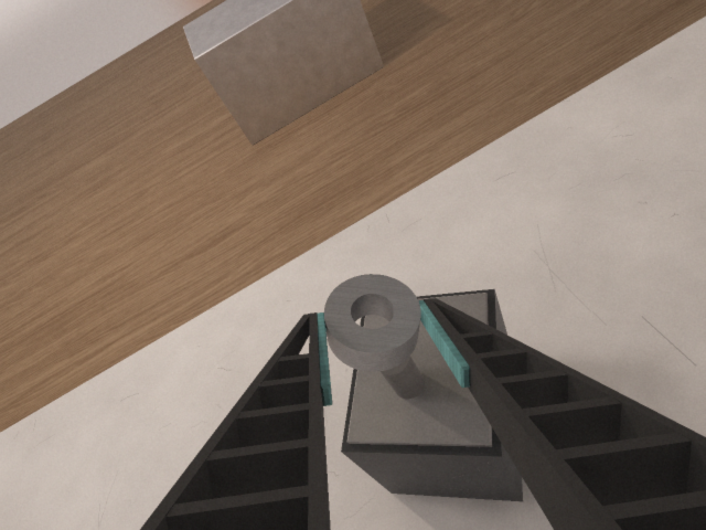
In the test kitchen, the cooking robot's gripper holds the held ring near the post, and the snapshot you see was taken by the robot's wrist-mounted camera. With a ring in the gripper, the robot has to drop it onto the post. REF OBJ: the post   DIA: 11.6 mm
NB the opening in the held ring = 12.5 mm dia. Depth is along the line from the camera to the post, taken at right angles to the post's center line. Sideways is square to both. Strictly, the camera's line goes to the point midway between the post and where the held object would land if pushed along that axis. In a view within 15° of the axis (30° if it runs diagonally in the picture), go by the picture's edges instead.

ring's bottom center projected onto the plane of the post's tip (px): (392, 361)
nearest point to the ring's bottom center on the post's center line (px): (371, 329)
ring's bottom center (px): (372, 331)
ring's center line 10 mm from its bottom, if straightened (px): (360, 314)
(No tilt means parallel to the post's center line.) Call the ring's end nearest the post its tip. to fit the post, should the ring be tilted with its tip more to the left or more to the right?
right
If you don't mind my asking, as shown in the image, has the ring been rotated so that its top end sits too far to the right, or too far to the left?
Its top end sits 18° too far to the right.
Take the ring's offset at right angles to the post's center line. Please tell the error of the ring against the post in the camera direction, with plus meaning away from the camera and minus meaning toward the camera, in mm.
-0.7 mm
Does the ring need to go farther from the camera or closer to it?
Farther from the camera, by 0.7 mm.
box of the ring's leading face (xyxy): [326, 295, 418, 372]
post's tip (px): (392, 359)
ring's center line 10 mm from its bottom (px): (372, 311)
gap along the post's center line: 19.8 mm
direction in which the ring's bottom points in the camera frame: [0.03, 0.67, 0.75]
